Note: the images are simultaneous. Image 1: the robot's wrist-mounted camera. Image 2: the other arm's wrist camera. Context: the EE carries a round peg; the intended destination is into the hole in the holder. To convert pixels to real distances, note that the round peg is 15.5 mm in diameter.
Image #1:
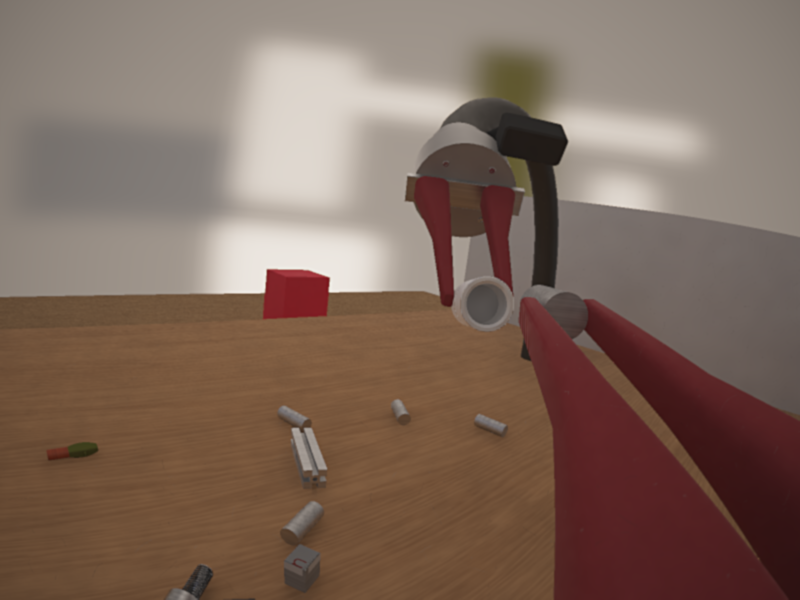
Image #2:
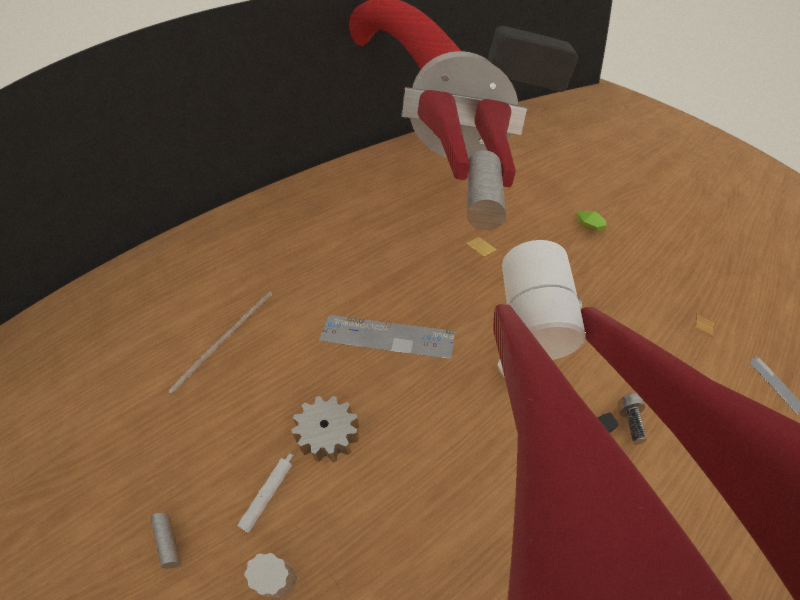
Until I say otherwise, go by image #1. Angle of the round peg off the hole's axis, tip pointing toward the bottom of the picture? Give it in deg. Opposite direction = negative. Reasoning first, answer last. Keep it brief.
Tip at (538, 304)
30 mm back along its center line: (558, 313)
If it were straight, that would be at (566, 305)
The difference has a component of 8.1 px toward the bottom of the picture
At about 3.0 px/mm, that's 8.1 / 3.0 = 2.7 mm
Its rear end leans asin(2.7 / 30) = 5° that way, so its tip points toward the top of the picture
So: -5
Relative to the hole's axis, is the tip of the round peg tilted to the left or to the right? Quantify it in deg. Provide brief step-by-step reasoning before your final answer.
Tip at (538, 304)
30 mm back along its center line: (558, 313)
If it were straight, that would be at (566, 305)
The difference has a component of 8.0 px to the left
At about 2.72 px/mm, that's 8.0 / 2.72 = 2.9 mm
Its rear end leans asin(2.9 / 30) = 6° that way, so its tip points to the right
So: right, 6 degrees
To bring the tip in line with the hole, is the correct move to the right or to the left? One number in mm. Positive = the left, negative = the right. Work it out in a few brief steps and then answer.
Tip at (538, 304), hole at (487, 304)
Gap along the axis ≈ 21.1 mm
Pushed straight in, it lands at (523, 303)
Its miss has a component of 36.5 px to the right
Scale that way ≈ 2.16 px/mm
Offset = 36.5 / 2.16 = 16.9 mm
So: 16.9
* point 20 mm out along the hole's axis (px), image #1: (497, 304)
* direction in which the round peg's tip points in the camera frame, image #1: [0.09, -0.08, 0.99]
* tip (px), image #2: (486, 215)
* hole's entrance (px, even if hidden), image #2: (534, 262)
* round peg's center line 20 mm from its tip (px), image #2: (485, 187)
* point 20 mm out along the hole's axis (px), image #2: (526, 223)
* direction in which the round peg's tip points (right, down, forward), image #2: [-0.12, 0.75, -0.65]
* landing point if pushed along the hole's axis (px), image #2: (491, 256)
